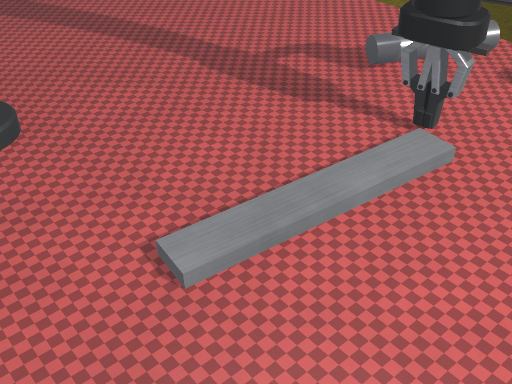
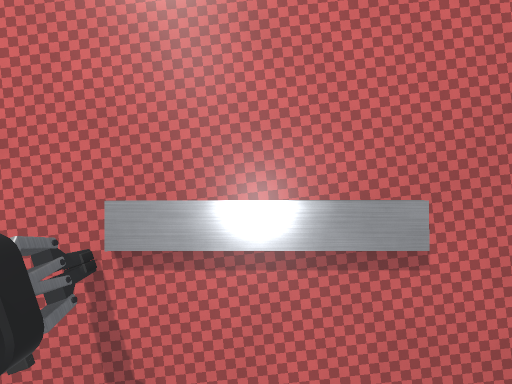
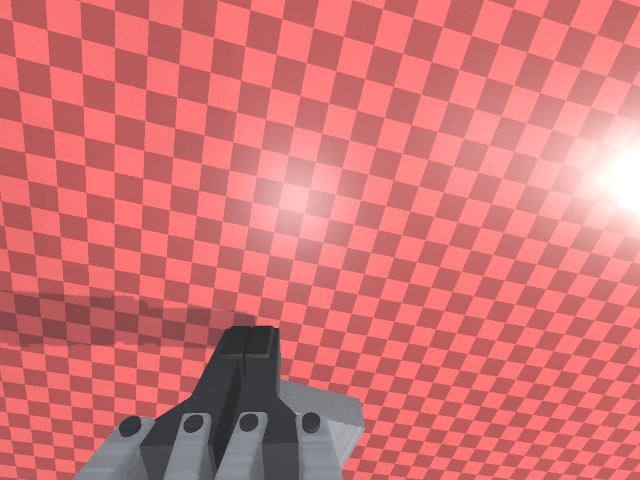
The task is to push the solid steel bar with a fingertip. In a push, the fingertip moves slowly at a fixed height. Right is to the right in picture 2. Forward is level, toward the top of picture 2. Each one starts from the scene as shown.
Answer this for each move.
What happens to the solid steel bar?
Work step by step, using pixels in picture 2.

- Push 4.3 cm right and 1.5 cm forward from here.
Center of mass: [266, 224]
Path: [85, 262] to [135, 245]
Looking along the push, its line passes 2.0 cm left of the center of mass.
The fingertip meets that side 49° from head-on, so it slides along it, and the force ends up near the center of mass.
Answer: It slides along with almost no turn.

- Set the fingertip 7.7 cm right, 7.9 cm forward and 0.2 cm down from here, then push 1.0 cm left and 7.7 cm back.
Center of mass: [266, 224]
Path: [175, 170] to [163, 259]
Looking along the push, its line passes 8.5 cm right of the center of mass.
Pushing on the right turns it counterclockwise.
Answer: It slides, and turns counterclockwise by about 20° (seen from above).

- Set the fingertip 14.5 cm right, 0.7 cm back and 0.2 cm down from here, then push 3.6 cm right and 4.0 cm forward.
Center of mass: [266, 224]
Path: [253, 269] to [295, 223]
Looking along the push, its line passes 1.8 cm right of the center of mass.
Pushing on the right turns it counterclockwise.
Answer: It slides, and turns counterclockwise by about 10° (seen from above).
